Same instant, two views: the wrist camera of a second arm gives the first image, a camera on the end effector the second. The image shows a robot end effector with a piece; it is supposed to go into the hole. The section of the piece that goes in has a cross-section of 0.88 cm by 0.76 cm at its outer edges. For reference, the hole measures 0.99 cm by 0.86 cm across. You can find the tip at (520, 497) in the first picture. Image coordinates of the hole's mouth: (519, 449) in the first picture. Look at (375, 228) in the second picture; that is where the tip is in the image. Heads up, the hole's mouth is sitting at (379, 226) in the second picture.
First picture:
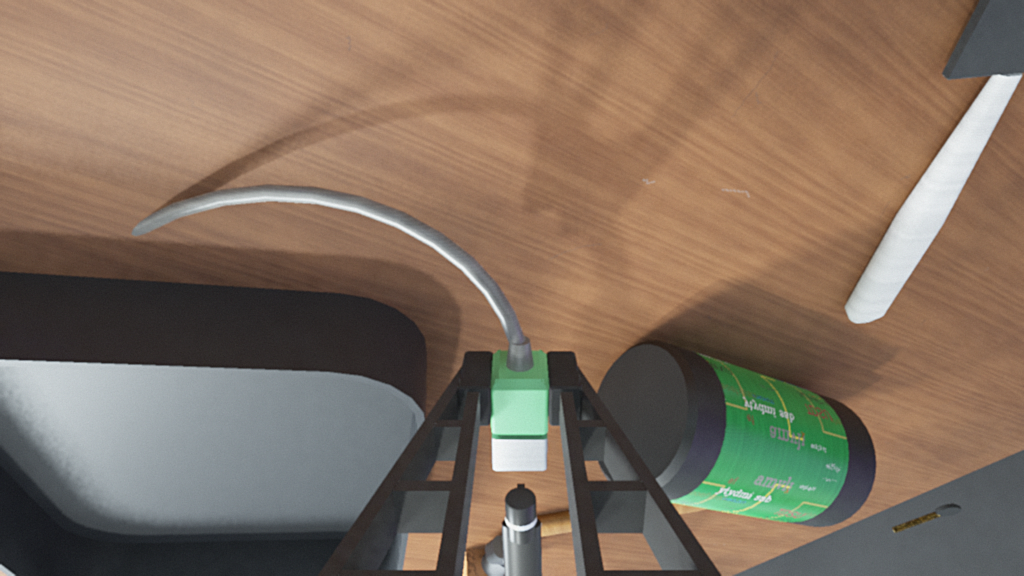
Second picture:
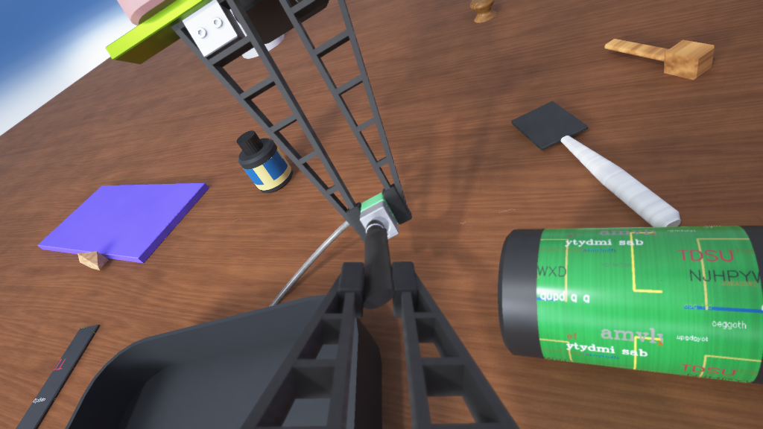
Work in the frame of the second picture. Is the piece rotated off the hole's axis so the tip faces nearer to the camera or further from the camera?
further
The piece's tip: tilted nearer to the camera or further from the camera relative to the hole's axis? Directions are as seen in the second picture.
further
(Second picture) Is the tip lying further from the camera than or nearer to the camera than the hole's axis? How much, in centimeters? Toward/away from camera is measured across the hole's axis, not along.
0.37 cm nearer
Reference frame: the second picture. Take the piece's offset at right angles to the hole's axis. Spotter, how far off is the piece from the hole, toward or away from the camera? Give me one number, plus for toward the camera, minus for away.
+3.7 mm
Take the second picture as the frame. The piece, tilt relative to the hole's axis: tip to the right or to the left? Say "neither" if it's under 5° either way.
neither
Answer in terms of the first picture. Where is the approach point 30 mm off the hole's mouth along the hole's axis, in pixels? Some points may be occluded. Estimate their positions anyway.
(519, 538)
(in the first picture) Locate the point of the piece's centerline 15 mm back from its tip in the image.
(522, 542)
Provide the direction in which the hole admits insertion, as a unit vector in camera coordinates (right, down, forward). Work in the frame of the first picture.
[0.00, -0.89, -0.45]
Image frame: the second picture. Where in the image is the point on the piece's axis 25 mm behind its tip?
(376, 252)
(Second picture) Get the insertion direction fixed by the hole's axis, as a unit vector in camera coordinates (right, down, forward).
[-0.03, -0.35, 0.94]
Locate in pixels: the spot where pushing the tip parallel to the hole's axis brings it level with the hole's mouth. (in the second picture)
(375, 218)
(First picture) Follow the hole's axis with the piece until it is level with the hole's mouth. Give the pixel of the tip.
(520, 461)
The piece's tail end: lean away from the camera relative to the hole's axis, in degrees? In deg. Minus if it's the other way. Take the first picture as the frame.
-1
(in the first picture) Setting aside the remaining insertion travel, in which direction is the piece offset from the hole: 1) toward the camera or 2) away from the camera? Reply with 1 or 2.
1
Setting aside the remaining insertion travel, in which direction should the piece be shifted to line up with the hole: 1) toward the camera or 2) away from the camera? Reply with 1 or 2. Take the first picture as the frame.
2
